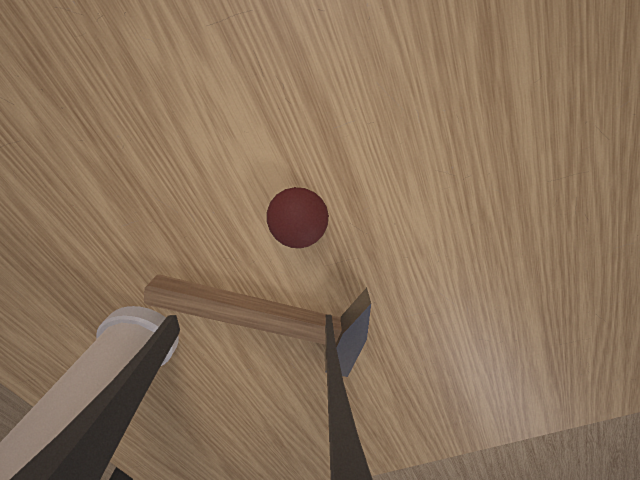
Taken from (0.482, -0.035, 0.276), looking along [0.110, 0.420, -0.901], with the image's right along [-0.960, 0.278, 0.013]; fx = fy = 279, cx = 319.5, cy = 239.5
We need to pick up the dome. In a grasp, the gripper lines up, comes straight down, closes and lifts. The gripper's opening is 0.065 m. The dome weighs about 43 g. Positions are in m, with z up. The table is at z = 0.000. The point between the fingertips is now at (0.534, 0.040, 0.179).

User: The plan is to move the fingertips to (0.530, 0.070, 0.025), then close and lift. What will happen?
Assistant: It slips out of the fingers as they lift.
